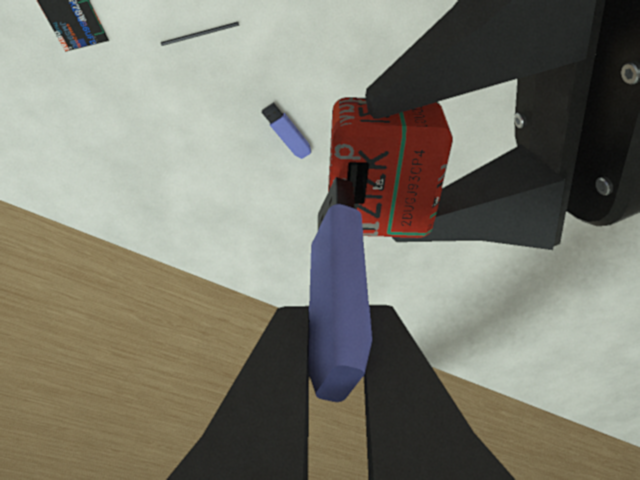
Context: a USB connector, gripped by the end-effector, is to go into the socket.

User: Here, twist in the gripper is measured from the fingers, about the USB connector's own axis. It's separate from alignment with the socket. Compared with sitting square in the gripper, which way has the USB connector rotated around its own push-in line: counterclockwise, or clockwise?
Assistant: It has rotated clockwise, by 23 degrees.

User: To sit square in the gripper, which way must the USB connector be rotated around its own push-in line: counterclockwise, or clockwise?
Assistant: It must be rotated counterclockwise, by 23 degrees.

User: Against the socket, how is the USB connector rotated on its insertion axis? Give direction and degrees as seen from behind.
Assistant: Clockwise 19°

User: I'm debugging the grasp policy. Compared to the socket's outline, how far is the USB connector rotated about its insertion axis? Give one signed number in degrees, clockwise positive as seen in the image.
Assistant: 19°

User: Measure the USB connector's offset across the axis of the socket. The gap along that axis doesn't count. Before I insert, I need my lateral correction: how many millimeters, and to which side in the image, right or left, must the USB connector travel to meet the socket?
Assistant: 6 mm, right

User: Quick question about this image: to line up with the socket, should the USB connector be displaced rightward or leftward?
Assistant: It should be displaced rightward.
